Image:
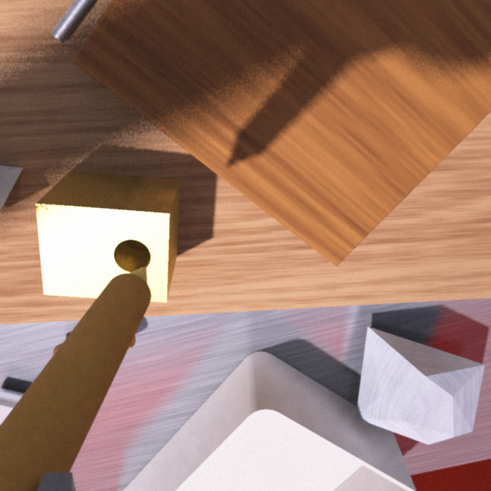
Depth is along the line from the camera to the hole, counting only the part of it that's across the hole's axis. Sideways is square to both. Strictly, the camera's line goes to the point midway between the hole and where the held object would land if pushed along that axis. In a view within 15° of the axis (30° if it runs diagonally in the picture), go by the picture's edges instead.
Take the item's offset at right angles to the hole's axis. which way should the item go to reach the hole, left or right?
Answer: left

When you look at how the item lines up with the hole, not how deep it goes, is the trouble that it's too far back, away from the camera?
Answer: No

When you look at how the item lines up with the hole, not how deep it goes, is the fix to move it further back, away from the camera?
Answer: Yes

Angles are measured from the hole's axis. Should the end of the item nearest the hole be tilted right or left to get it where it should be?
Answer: left

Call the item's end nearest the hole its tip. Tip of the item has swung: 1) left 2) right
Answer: 2

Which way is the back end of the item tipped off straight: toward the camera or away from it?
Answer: The back end is tipped toward the camera.

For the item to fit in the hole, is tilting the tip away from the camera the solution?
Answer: No

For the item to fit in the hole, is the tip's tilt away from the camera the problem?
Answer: Yes
